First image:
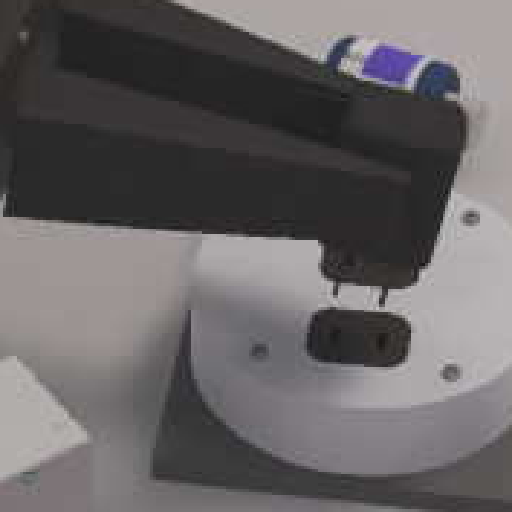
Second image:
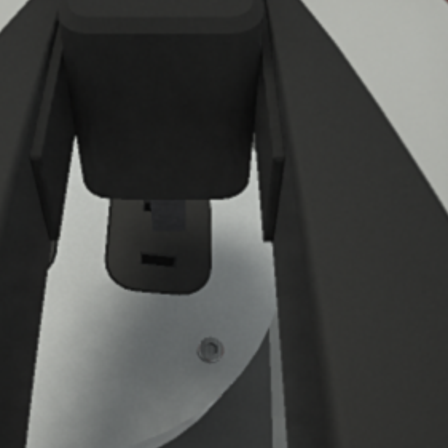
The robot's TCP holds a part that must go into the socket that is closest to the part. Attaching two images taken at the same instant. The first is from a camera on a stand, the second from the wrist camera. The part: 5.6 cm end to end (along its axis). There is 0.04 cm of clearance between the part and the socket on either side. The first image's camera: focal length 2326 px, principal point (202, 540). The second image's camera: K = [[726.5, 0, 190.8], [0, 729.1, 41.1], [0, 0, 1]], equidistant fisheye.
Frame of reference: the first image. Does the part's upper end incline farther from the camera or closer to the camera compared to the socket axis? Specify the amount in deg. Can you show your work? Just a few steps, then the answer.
If it were straight, the part would be seen about 49° from end-on
It's seen about 59° from end-on
Its upper end leans 59 - 49 = 10° farther from the camera, so its tip points closer to the camera
Answer: Farther, 10 degrees
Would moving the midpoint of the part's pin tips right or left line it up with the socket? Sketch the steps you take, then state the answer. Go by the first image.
Tip at (358, 295), socket at (358, 337)
Gap along the axis ≈ 14.9 mm
Pushed straight in, it lands at (355, 337)
Its miss has a component of 2.7 px left
Scale that way ≈ 3.66 px/mm
Offset = 2.7 / 3.66 = 0.7 mm
Answer: Right
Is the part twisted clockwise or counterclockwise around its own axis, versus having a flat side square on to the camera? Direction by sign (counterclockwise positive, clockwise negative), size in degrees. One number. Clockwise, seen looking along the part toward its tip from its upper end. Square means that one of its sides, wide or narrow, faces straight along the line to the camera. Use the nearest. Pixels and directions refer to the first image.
3
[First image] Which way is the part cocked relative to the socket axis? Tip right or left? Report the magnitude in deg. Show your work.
Tip at (358, 295)
50 mm back along its center line: (403, 133)
If it were straight, that would be at (368, 146)
The difference has a component of 34.3 px right
At about 3.94 px/mm, that's 34.3 / 3.94 = 8.7 mm
Its upper end leans asin(8.7 / 50) = 10° that way, so its tip points left
Answer: Left, 10 degrees
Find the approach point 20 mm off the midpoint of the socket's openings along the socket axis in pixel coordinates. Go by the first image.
(362, 281)
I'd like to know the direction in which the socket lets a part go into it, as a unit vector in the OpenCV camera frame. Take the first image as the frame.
[0.00, 0.68, 0.73]
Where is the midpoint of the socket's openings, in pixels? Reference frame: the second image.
(159, 233)
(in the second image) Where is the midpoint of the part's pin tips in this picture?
(169, 203)
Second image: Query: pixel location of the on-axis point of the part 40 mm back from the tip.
(164, 45)
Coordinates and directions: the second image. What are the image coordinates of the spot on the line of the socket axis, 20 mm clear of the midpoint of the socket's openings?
(173, 187)
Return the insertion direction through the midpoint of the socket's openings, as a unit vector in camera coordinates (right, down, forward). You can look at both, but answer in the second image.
[-0.17, 0.65, 0.74]
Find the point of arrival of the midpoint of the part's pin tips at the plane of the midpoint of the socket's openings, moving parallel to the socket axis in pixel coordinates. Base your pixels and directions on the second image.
(159, 236)
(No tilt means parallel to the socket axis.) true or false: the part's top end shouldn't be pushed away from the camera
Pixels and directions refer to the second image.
true
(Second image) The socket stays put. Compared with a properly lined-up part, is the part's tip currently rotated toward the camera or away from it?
The tip is rotated 7° toward the camera.
